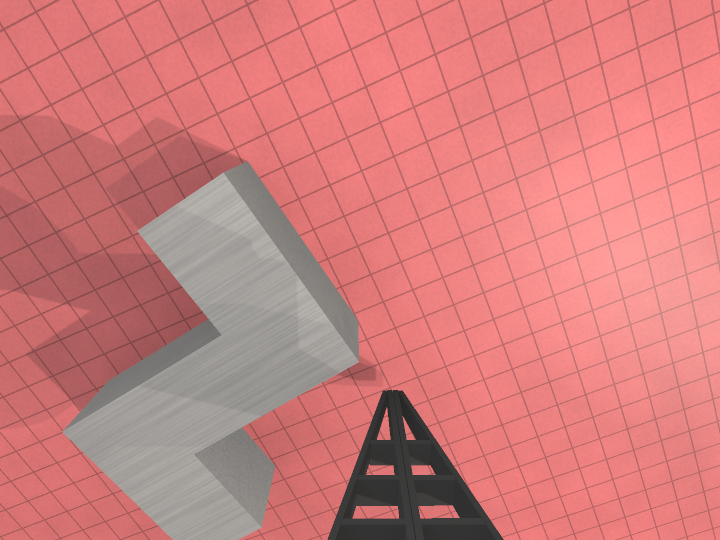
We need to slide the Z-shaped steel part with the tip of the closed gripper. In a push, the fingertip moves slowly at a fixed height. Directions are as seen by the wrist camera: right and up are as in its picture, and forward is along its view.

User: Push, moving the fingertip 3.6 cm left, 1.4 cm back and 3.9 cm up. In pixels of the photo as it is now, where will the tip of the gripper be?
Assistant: [264, 270]

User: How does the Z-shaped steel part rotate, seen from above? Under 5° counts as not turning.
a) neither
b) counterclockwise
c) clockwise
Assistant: b

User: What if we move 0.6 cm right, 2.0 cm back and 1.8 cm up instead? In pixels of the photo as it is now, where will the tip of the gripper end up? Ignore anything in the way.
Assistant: [420, 351]
